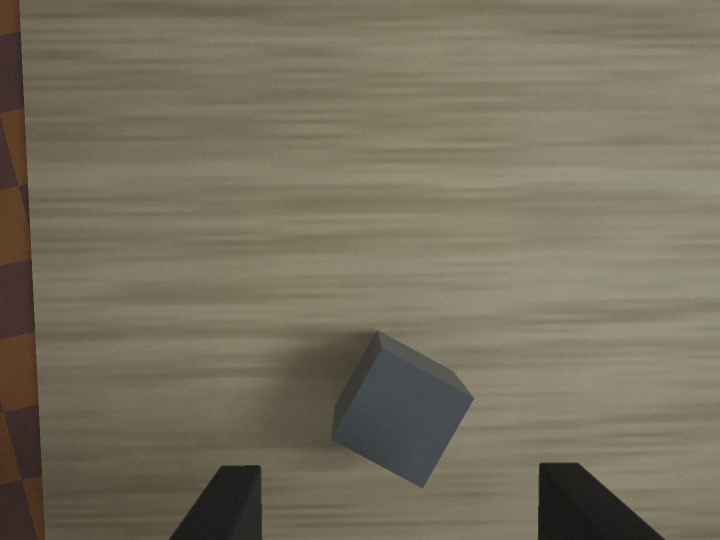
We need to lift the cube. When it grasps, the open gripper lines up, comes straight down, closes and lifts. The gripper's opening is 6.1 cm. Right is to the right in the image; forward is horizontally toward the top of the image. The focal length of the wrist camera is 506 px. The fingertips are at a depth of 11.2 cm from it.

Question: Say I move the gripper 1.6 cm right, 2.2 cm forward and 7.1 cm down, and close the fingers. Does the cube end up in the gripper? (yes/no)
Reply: no
